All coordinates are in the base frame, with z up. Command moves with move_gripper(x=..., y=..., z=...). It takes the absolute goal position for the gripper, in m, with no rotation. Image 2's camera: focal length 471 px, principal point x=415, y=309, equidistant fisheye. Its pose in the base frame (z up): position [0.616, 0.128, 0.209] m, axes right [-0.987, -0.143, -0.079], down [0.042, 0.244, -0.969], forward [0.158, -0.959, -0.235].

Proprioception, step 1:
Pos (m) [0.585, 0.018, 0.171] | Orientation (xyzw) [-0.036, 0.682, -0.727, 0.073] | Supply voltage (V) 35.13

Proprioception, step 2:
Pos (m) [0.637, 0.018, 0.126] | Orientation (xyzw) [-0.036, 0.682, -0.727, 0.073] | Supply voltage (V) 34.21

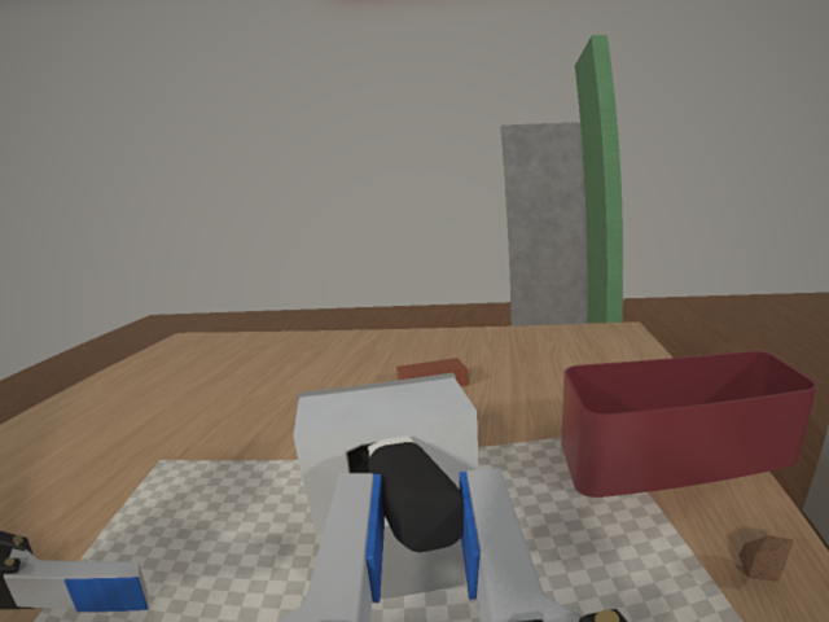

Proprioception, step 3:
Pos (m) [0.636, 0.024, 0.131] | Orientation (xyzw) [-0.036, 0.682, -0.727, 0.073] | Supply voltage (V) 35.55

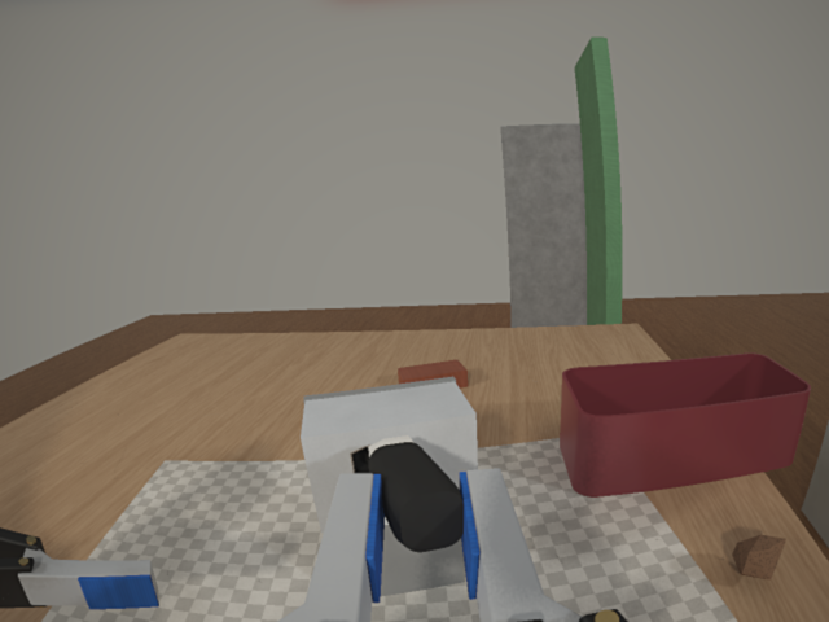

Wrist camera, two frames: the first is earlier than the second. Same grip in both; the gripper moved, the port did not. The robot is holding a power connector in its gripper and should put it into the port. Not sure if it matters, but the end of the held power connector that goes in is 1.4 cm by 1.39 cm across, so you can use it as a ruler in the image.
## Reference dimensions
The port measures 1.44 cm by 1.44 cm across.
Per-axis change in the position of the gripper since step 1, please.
[0.051, 0.006, -0.040]
